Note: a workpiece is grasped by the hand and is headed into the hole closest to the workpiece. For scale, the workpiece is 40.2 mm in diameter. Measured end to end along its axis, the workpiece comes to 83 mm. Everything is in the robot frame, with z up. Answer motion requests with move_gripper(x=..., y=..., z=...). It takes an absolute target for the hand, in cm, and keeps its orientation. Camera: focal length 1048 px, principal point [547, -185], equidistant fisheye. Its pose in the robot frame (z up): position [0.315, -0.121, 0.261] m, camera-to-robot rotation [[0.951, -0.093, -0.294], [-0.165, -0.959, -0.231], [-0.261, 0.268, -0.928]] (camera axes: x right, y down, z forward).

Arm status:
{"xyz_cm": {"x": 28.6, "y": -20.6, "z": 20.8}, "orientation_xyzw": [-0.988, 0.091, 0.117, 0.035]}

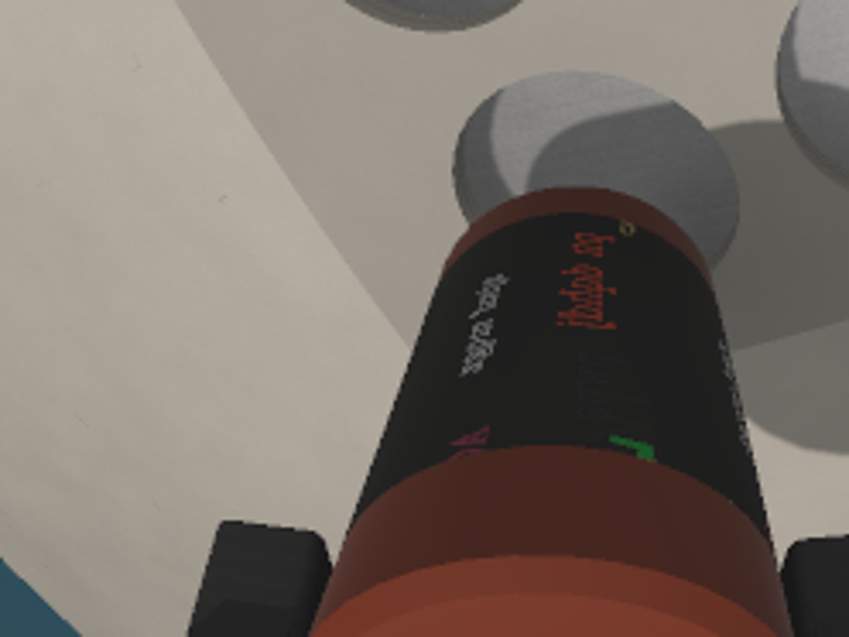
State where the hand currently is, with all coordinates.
{"x": 28.6, "y": -20.6, "z": 20.8}
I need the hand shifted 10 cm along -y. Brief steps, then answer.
Now at {"x": 28.6, "y": -20.6, "z": 20.8}
Move by {"x": 0.0, "y": -10.0, "z": 0.0}
x: 28.6 + 0.0 = 28.6
y: -20.6 - 10.0 = -30.6
z: 20.8 + 0.0 = 20.8
So: move_gripper(x=28.6, y=-30.6, z=20.8)
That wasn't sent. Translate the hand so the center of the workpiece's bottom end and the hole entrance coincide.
move_gripper(x=28.6, y=-19.6, z=19.3)
